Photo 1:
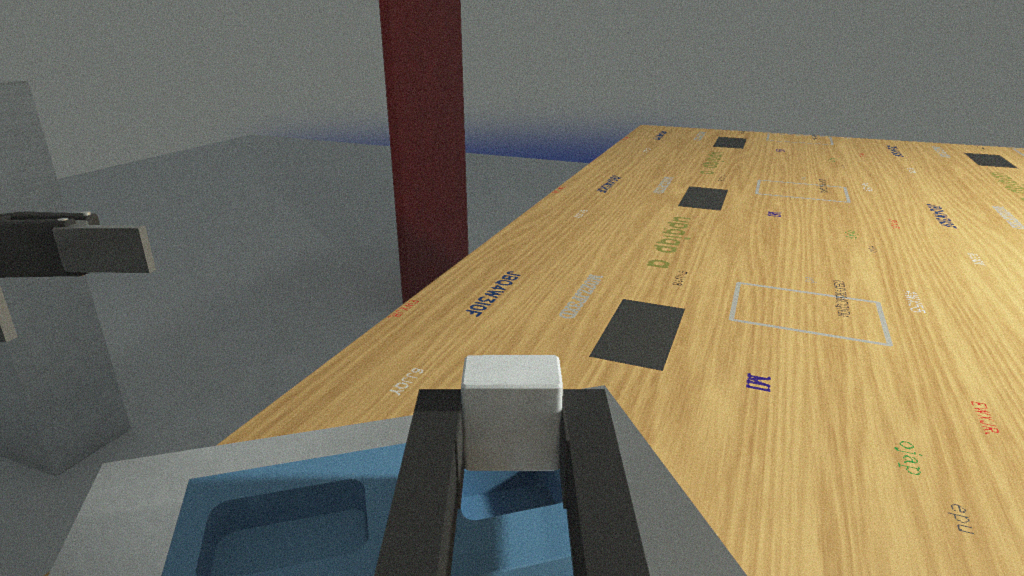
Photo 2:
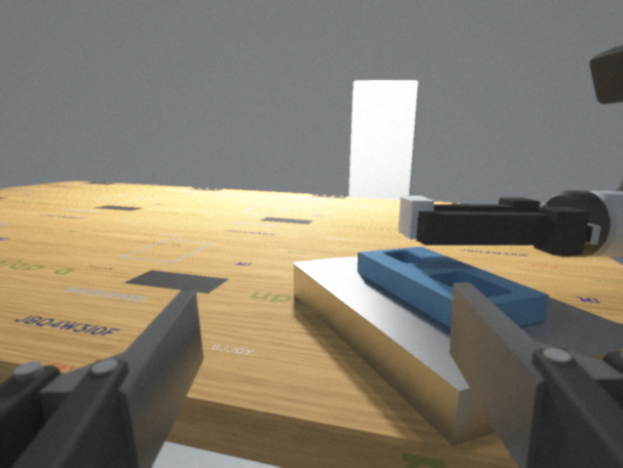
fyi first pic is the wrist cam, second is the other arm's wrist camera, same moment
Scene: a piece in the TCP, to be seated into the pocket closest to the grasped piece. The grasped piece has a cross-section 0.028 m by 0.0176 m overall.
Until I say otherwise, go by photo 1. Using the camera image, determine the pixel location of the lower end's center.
[512, 453]

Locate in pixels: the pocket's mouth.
[508, 483]

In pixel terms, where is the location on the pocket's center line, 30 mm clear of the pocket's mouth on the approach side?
[507, 405]

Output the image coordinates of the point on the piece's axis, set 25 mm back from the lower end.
[511, 382]

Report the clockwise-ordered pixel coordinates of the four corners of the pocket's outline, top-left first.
[451, 470], [546, 453], [568, 498], [464, 518]

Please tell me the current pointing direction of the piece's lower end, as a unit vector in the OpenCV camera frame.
[0.00, 0.92, 0.40]

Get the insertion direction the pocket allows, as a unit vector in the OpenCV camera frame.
[0.00, 0.91, 0.40]

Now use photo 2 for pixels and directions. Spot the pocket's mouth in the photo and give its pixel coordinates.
[406, 256]

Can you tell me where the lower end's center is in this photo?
[413, 235]

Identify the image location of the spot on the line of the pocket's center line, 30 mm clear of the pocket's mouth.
[409, 218]

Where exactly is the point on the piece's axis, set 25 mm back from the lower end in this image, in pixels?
[416, 204]

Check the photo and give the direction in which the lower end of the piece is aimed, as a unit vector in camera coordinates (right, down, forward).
[-0.03, 0.98, 0.22]

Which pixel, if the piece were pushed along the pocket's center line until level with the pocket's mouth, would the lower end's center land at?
[412, 255]

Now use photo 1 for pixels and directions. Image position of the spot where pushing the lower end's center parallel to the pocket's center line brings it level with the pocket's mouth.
[512, 495]

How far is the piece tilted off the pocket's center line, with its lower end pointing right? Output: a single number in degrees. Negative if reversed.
0

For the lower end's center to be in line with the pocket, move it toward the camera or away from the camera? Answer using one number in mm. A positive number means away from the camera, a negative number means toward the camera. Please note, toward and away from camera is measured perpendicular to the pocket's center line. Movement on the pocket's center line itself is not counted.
5.3

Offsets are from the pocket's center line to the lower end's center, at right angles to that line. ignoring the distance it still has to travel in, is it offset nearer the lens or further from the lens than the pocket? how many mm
nearer the lens, 5.3 mm

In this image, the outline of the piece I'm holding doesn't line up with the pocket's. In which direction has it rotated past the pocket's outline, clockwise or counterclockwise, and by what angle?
Clockwise, 15°.

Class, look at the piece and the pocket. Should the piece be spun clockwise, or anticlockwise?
anticlockwise

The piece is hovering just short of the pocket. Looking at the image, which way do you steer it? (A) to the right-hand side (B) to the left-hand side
B

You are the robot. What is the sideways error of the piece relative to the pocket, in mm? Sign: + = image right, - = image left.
+1.3 mm
